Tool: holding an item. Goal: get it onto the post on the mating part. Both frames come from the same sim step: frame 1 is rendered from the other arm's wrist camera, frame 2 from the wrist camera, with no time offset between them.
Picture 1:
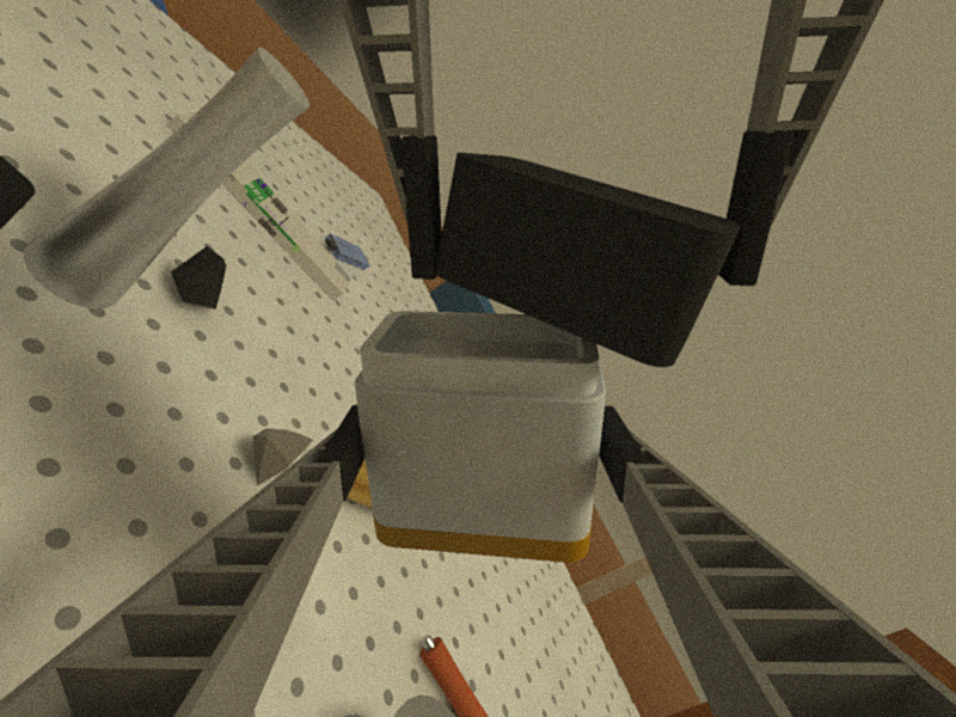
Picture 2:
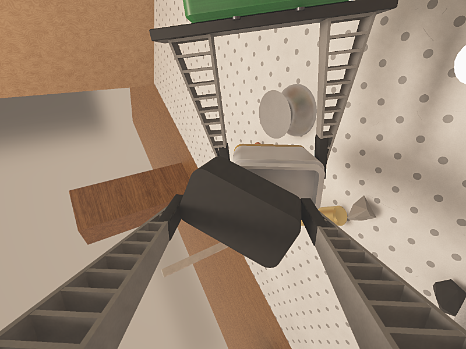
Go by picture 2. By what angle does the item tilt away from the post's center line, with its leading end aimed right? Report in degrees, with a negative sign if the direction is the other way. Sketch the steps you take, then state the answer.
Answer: Leading end at (247, 198)
20 mm back along its center line: (239, 212)
If it were straight, that would be at (247, 213)
The difference has a component of 8.3 px left
At about 1.81 px/mm, that's 8.3 / 1.81 = 4.6 mm
Its tail end leans asin(4.6 / 20) = 13° that way, so its leading end points right
Final answer: 13
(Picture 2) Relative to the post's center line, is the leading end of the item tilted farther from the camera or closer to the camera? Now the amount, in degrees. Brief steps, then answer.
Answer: Leading end at (247, 198)
20 mm back along its center line: (239, 212)
If it were straight, that would be at (247, 213)
The difference has a component of 1.8 px closer to the camera
At about 1.64 px/mm, that's 1.8 / 1.64 = 1.1 mm
Its tail end leans asin(1.1 / 20) = 3° that way, so its leading end points farther from the camera
Final answer: Farther, 3°
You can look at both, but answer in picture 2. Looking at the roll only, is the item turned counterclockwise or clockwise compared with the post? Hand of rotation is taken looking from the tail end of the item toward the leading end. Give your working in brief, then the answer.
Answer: Across its leading end, its midline runs from (205, 175) to (291, 222)
Matched to the post, that would run from (202, 192) to (297, 204)
So it's rolled about 23° clockwise
Final answer: Clockwise
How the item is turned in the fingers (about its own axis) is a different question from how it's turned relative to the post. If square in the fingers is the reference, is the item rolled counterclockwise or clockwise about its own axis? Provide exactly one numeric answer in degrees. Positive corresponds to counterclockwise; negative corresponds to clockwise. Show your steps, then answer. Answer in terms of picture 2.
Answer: Across its leading end, its midline runs from (205, 175) to (291, 222)
Square in the fingers, that would run from (202, 192) to (297, 204)
So it's rolled about 23° clockwise
Final answer: -23
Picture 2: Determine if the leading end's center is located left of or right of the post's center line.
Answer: Left
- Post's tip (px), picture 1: (481, 333)
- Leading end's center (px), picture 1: (561, 302)
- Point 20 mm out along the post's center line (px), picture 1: (480, 257)
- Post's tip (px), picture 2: (278, 189)
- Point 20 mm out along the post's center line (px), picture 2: (282, 202)
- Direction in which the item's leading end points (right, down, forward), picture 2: [0.28, -0.30, 0.91]
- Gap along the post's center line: 7.8 mm
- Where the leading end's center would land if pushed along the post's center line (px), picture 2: (247, 193)
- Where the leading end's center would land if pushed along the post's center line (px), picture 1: (559, 330)
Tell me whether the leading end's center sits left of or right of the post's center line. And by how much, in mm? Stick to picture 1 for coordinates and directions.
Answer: Right, 20.1 mm
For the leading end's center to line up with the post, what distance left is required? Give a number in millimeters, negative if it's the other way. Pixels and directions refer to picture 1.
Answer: 20.1
